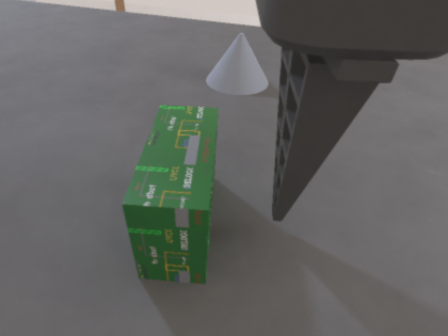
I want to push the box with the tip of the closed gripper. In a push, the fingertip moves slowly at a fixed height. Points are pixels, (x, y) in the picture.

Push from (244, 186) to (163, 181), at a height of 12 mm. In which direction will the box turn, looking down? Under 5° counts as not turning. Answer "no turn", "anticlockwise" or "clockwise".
anticlockwise
